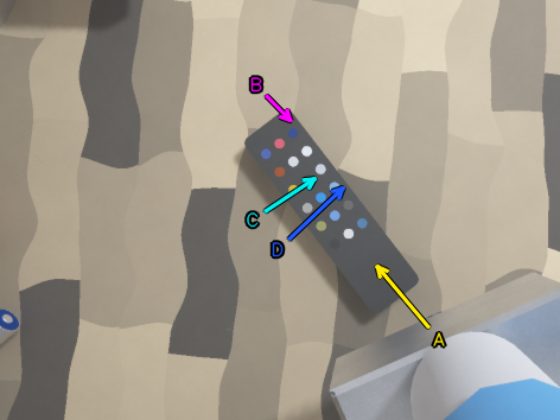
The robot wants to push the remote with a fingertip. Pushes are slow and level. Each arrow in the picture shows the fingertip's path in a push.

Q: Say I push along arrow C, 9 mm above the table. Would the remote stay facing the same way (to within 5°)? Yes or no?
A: No
